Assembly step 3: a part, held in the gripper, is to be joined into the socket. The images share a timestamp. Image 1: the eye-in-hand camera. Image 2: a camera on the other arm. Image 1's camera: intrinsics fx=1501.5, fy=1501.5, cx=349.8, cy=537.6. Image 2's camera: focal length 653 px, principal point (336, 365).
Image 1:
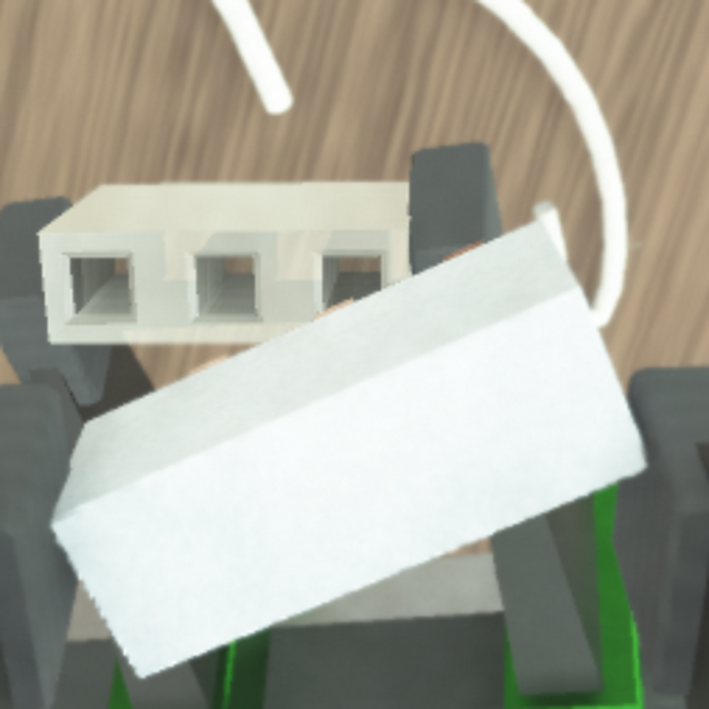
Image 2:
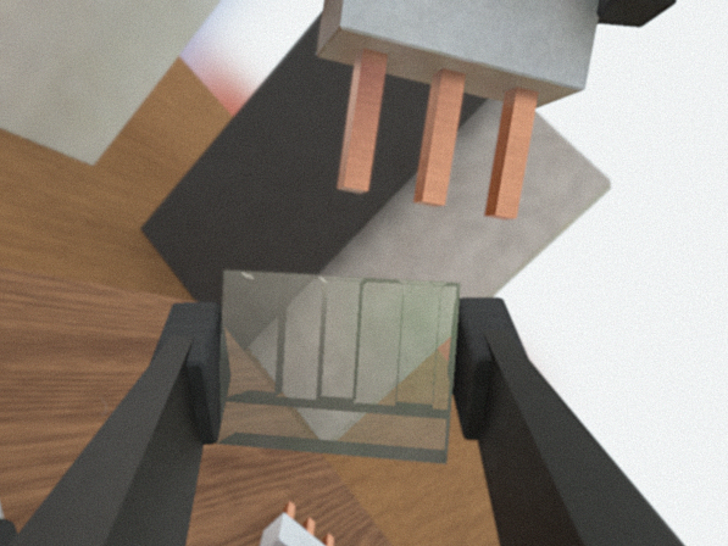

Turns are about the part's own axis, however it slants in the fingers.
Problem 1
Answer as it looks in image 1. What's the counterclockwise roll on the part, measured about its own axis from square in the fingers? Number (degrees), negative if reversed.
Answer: 23
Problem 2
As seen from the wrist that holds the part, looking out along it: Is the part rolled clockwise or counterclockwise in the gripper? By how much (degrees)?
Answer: Counterclockwise, 23°
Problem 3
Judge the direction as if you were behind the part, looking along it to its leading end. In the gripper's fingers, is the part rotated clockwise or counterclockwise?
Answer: Counterclockwise
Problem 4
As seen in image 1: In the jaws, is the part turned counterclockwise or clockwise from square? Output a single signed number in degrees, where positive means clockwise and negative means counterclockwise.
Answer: -23
